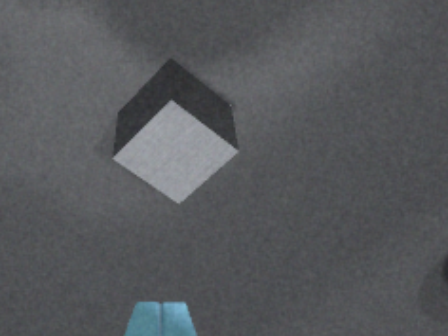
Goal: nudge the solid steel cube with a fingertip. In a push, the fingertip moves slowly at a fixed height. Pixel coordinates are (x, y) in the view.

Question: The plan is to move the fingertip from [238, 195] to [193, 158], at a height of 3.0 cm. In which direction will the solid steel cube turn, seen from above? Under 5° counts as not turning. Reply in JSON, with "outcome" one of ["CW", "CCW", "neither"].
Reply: {"outcome": "neither"}

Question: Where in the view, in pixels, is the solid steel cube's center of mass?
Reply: [174, 130]
